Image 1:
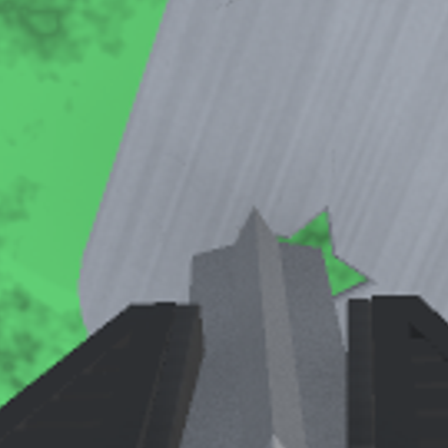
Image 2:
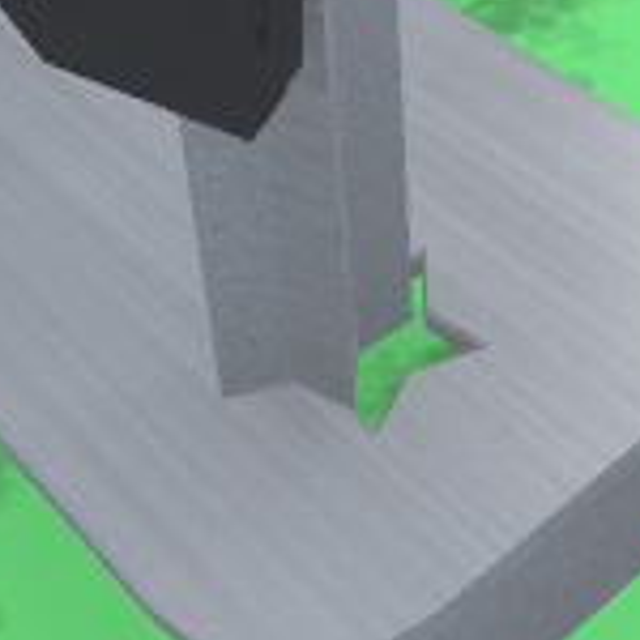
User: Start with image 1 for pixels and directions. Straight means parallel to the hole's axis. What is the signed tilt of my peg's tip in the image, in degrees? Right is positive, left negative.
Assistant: -6°

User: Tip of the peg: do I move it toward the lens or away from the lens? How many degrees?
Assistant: Away from the lens, 2°

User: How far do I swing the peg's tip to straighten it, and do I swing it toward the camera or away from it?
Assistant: 2°, away from the camera

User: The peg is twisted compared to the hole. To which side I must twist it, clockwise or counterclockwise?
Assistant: Clockwise

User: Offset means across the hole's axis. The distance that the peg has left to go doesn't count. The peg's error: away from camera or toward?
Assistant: Toward the camera.

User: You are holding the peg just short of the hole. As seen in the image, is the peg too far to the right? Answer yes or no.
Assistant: No

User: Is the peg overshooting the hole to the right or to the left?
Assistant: left

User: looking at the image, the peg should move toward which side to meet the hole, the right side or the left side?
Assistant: the right side
